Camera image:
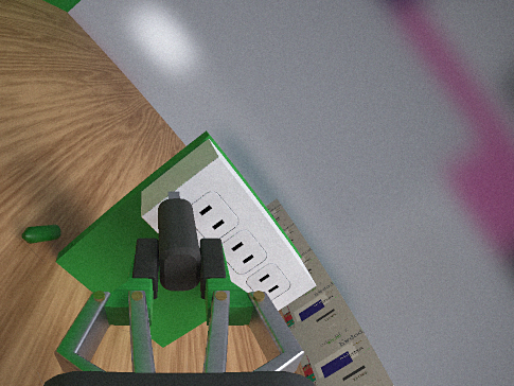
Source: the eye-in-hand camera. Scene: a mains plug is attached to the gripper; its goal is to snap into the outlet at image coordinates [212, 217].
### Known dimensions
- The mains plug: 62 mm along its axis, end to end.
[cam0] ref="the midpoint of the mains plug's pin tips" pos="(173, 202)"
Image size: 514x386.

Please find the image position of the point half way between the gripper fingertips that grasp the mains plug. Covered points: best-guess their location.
(179, 249)
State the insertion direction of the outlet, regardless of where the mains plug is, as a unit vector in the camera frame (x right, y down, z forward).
[-0.08, -0.54, 0.84]
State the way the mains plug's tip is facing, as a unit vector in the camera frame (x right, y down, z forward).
[-0.06, -0.62, 0.78]
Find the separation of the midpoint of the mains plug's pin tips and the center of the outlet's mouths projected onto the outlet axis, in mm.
2
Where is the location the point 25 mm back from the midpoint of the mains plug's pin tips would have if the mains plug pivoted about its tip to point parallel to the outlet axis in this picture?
(176, 222)
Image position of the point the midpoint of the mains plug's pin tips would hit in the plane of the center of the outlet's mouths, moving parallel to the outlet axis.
(173, 200)
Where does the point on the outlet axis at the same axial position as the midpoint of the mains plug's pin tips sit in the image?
(212, 219)
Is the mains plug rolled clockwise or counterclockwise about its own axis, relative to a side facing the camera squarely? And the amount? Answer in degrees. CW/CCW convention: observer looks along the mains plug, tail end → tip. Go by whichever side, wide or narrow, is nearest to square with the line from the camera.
4.4 degrees clockwise
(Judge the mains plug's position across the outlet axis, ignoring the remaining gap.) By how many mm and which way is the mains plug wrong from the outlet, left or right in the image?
19 mm left
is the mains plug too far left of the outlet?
yes
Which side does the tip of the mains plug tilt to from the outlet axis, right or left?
Right
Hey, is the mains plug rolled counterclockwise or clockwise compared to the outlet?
Clockwise
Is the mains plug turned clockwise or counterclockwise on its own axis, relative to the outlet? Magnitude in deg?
38.9 degrees clockwise
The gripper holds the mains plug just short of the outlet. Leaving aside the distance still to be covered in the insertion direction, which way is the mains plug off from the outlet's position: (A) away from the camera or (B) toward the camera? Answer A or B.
B
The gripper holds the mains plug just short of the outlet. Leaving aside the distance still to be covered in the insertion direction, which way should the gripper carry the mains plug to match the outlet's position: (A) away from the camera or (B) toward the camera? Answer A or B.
A
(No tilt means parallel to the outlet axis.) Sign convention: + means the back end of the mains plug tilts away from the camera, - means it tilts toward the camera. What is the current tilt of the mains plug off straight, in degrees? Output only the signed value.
+5.0
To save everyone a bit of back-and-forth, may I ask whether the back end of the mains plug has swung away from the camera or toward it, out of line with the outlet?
Away
